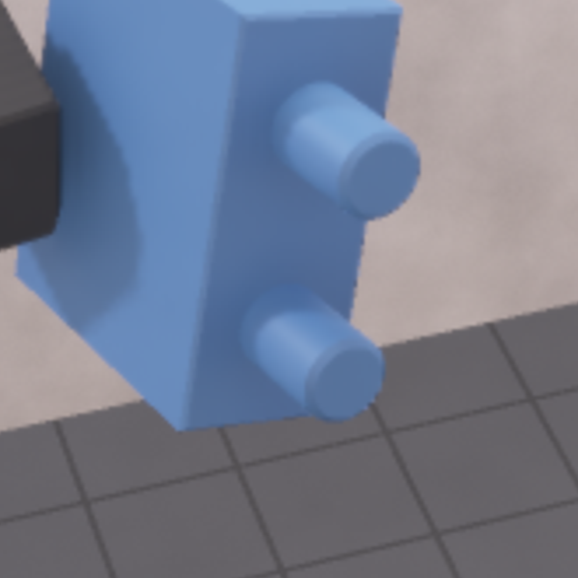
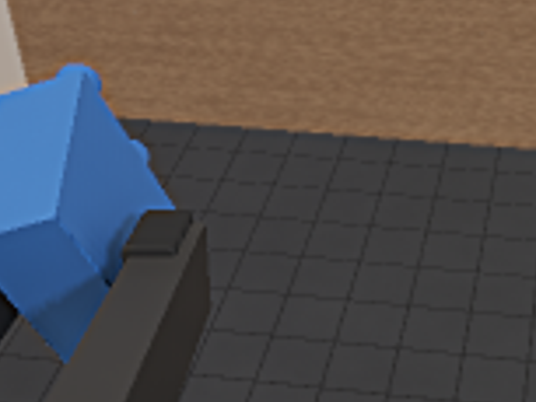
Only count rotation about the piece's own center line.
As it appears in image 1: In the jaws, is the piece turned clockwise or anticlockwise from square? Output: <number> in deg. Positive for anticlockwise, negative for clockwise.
-17
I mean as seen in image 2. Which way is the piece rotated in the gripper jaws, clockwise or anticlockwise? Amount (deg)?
17 deg anticlockwise
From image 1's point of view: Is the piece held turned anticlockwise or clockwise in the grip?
clockwise
